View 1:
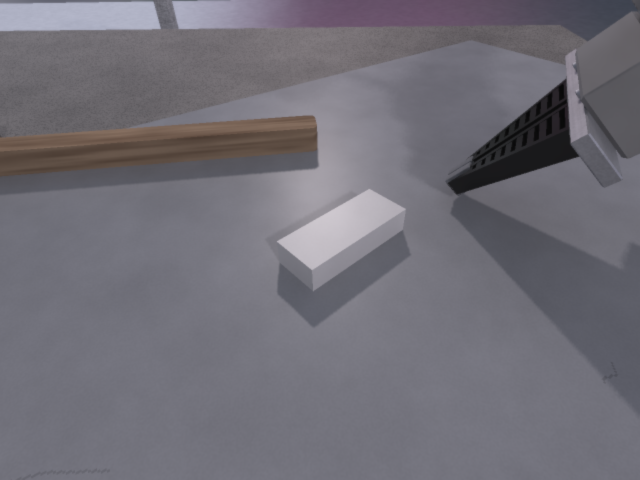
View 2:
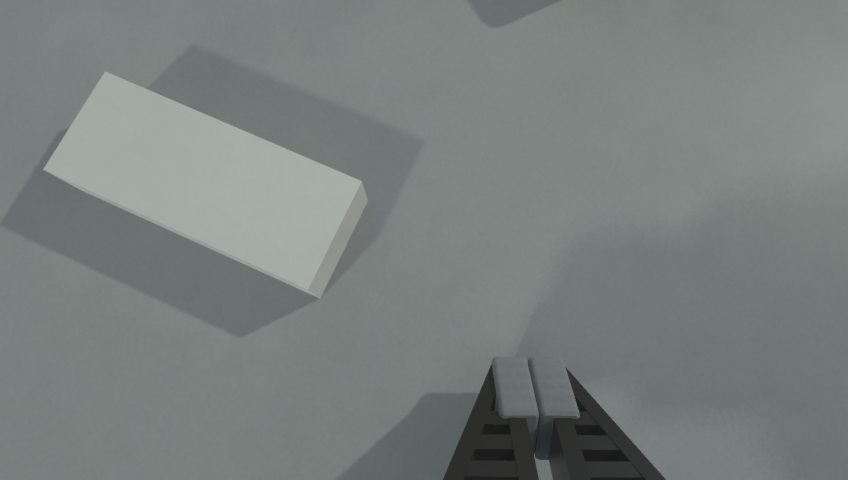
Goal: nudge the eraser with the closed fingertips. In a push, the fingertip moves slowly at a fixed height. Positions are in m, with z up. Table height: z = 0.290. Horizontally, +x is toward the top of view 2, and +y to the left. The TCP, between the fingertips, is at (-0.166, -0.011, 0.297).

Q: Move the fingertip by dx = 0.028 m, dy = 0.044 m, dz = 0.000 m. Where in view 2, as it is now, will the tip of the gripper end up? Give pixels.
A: (298, 237)

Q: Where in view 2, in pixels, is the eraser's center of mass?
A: (213, 185)

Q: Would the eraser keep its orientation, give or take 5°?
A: Yes.
